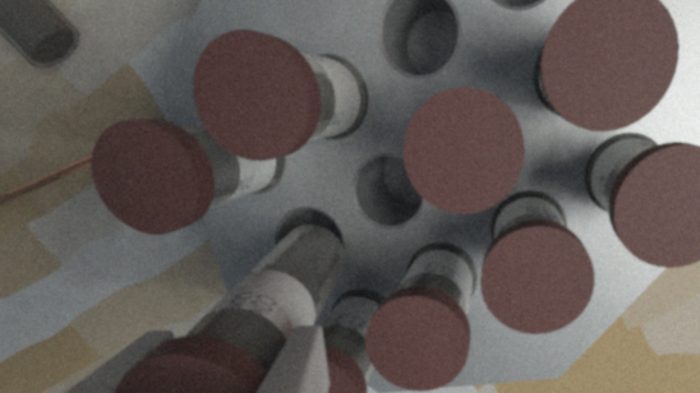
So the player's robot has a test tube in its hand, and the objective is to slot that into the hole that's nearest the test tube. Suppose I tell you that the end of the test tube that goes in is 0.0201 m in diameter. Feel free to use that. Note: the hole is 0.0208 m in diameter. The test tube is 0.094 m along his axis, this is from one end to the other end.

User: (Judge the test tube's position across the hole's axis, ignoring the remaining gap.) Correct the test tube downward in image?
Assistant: No

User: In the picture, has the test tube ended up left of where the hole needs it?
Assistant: No

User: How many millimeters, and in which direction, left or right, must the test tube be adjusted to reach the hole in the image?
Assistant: 2 mm, left

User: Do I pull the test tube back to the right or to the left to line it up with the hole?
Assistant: left

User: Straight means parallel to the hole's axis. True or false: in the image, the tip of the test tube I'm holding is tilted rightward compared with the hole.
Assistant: False
